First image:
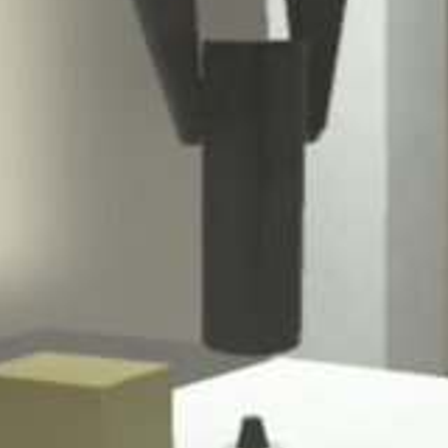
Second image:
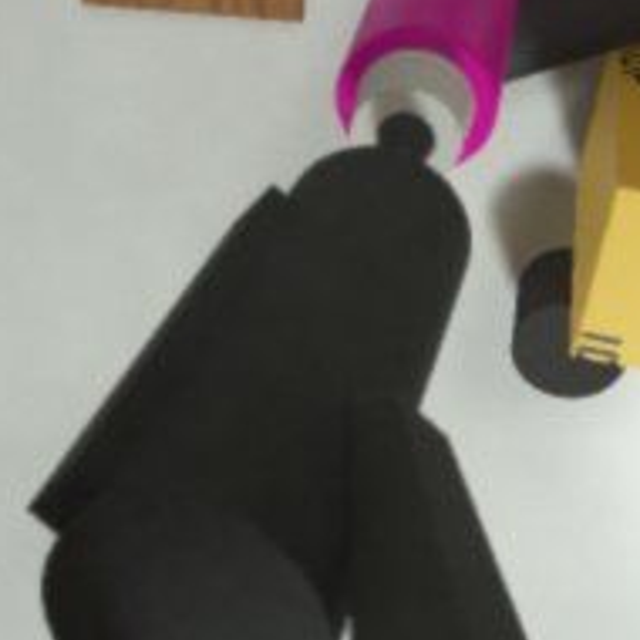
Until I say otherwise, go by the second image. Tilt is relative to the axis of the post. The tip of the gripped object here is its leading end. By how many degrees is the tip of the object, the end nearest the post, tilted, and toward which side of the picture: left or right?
5° to the right
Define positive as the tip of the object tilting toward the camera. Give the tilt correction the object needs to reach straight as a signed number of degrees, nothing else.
5
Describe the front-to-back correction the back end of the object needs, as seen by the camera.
Leaning away from the camera
